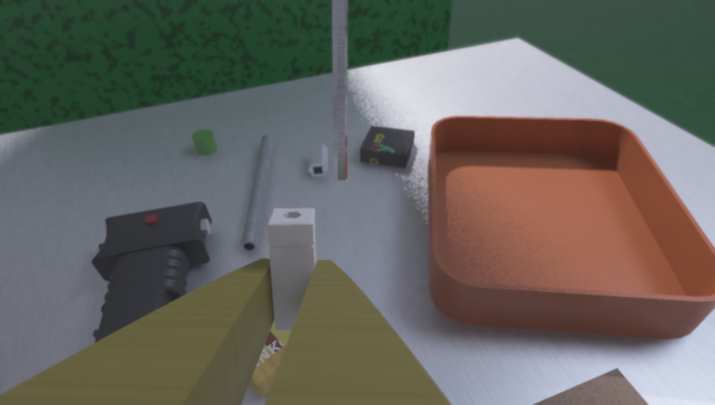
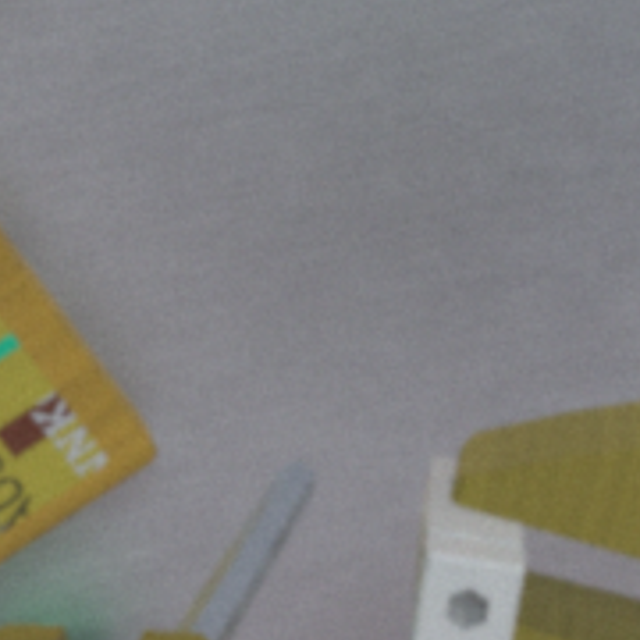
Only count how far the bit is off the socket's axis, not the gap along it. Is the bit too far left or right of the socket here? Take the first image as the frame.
right
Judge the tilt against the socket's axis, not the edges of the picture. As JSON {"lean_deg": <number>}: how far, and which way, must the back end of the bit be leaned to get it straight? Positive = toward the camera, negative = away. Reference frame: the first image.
{"lean_deg": 6}
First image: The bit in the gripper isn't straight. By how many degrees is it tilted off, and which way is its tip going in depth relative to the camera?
6°, tip toward the camera
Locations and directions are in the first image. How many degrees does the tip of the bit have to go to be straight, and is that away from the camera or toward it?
6°, away from the camera
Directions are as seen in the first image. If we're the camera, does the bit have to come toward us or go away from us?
toward us
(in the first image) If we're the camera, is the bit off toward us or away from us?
away from us
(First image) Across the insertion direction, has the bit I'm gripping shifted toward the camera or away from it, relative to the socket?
It has shifted away from the camera.
